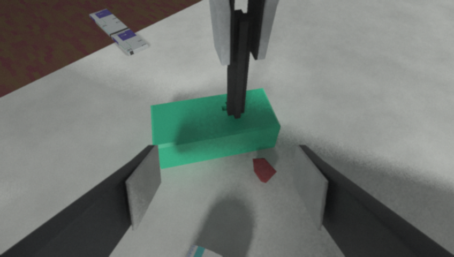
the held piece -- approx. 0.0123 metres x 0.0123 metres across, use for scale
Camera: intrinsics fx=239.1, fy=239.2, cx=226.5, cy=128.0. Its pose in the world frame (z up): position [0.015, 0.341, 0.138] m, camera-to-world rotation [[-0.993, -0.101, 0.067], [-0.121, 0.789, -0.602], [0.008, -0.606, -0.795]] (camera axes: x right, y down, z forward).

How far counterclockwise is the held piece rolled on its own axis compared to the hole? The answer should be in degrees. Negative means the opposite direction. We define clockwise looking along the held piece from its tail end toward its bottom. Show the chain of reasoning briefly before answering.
Across its bottom, its midline runs from (227, 113) to (243, 110)
Matched to the hole, that would run from (227, 113) to (243, 111)
So it's rolled about 2° counterclockwise
=> 2
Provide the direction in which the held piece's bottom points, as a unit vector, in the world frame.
[0.00, 0.00, -1.00]
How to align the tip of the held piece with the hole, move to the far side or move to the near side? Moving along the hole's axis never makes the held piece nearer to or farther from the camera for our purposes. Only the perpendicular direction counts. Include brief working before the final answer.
Bottom at (235, 112), hole at (230, 106)
Gap along the axis ≈ 2.0 mm
Pushed straight in, it lands at (235, 114)
Its miss has a component of 7.2 px to the near side
Scale that way ≈ 0.99 px/mm
Offset = 7.2 / 0.99 = 7.3 mm
=> far side
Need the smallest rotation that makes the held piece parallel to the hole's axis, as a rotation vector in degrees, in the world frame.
[0, 0, 0]
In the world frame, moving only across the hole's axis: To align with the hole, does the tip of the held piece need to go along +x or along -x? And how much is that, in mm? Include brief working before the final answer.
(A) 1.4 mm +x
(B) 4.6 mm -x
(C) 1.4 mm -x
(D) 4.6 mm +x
Move right ≈ -4.0 mm, along [-1.00, -0.08, 0.00]
Move to the far side ≈ 7.3 mm, along [0.08, -1.00, 0.00]
x: -4.0 × -1.0 + 7.3 × 0.08 = 4.6 mm
=> D
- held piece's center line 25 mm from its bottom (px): (236, 87)
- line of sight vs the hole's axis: 43°
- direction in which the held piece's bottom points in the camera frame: [-0.01, 0.61, 0.80]
